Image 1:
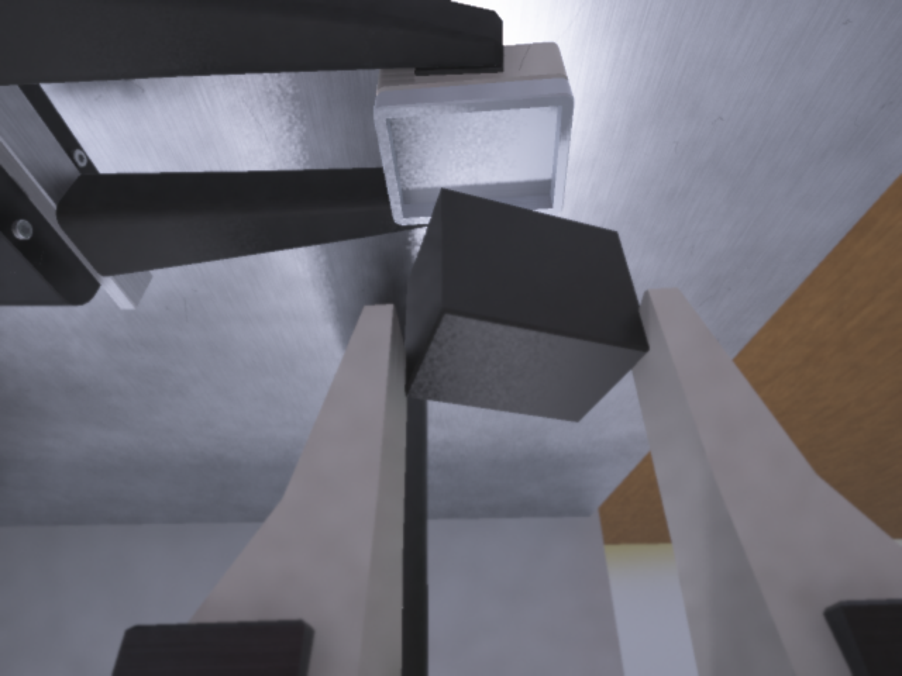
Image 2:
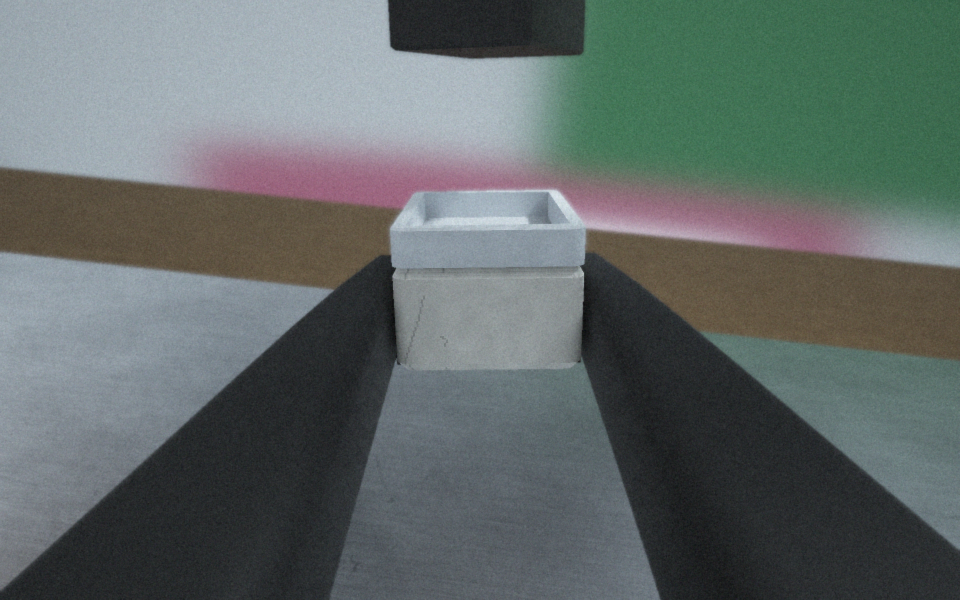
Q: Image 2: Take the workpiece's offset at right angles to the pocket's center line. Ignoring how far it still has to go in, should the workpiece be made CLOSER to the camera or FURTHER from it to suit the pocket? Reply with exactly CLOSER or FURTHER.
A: CLOSER
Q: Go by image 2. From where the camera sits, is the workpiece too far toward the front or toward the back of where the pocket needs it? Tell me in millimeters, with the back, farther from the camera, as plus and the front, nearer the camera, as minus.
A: +4.9 mm
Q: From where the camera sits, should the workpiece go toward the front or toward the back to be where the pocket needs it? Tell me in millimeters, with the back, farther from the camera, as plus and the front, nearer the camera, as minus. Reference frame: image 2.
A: -4.9 mm
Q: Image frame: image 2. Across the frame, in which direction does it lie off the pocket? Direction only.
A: right
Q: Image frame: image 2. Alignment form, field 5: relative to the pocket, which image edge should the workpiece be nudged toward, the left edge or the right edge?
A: Left edge
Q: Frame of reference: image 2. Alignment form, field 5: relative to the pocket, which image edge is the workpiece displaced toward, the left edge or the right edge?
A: Right edge
